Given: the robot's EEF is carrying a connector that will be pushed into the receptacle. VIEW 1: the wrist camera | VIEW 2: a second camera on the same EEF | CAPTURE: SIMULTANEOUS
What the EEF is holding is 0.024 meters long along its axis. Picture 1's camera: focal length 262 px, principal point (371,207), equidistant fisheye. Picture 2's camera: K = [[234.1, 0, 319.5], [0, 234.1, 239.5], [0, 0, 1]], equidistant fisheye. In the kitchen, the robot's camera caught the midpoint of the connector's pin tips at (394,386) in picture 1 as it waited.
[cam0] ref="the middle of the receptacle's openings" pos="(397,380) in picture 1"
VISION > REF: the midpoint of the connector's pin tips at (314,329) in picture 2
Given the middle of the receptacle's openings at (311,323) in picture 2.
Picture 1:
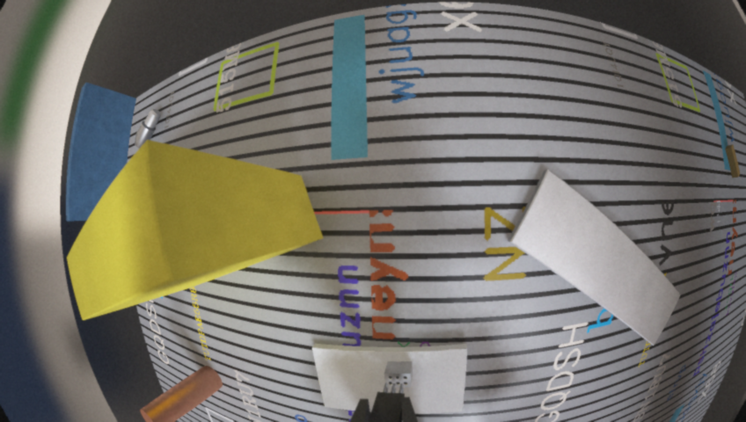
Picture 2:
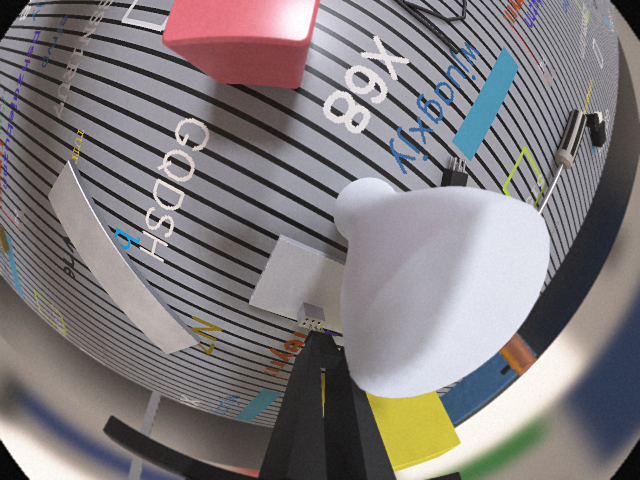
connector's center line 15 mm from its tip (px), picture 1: (388,411)
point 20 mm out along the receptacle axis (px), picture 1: (391,408)
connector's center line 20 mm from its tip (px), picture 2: (324,355)
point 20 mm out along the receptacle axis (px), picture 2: (315,352)
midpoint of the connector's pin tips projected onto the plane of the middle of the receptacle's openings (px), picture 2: (313,323)
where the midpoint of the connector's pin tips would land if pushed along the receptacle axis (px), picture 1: (395,380)
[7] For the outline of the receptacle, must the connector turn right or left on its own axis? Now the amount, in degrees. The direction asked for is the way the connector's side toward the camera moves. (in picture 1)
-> 0°
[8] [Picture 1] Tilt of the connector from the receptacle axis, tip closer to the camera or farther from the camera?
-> closer
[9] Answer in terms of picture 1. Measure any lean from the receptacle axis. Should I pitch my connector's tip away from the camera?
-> Yes.
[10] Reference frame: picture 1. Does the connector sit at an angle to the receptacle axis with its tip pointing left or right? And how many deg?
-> right, 1°
